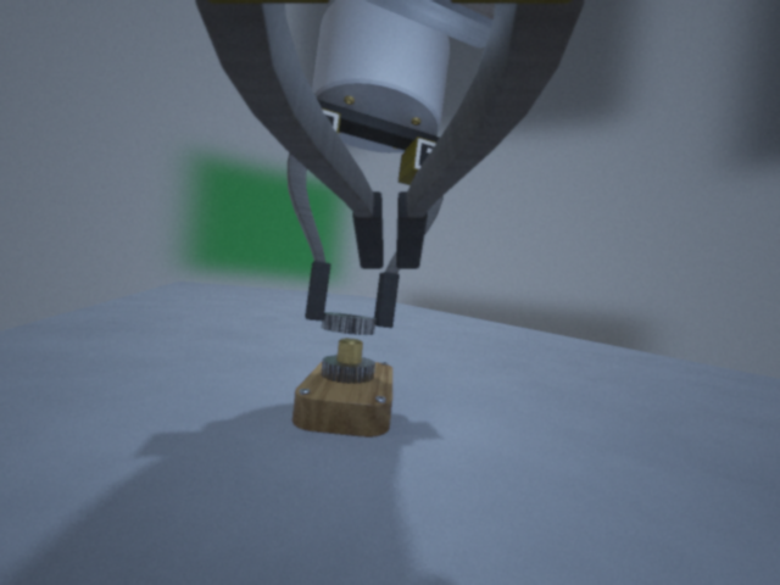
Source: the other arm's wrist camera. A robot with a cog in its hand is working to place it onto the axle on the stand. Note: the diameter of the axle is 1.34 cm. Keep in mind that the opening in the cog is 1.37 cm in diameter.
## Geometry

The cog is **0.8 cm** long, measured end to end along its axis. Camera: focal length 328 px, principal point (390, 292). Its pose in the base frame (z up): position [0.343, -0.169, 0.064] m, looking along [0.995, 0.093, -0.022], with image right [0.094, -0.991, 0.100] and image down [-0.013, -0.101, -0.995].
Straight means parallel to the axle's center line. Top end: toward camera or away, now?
away
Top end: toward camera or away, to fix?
toward
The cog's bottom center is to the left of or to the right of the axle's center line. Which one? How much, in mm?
Left, 2.1 mm
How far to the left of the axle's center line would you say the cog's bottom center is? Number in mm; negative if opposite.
2.1
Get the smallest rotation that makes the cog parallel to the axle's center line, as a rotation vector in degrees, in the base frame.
[-1, -3, 0]
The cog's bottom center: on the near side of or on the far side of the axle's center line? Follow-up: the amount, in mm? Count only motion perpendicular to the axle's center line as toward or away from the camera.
Can't tell exactly from this view: probably between 4.0 mm to the near side and 12.0 mm to the far side. A closer look or another angle would help.
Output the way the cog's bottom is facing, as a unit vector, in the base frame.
[-0.04, 0.02, -1.00]
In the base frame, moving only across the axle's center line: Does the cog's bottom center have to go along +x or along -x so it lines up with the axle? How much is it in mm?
Unclear from this view: somewhere between 1.0 mm -x and 10.0 mm +x. I'd look again from closer, or from another side.
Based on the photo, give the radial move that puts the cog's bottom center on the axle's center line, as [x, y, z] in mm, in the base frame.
[1.8, -1.8, 0.0]
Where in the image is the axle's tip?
(351, 339)
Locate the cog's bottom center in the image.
(347, 330)
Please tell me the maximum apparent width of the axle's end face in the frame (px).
21 px
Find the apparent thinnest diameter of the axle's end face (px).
4 px
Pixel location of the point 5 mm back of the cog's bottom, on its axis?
(349, 321)
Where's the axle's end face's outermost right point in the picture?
(361, 340)
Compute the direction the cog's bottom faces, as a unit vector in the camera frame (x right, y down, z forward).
[-0.13, 0.99, -0.02]
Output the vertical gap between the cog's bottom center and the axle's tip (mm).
4.7 mm
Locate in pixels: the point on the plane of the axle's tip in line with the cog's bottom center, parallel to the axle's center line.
(347, 339)
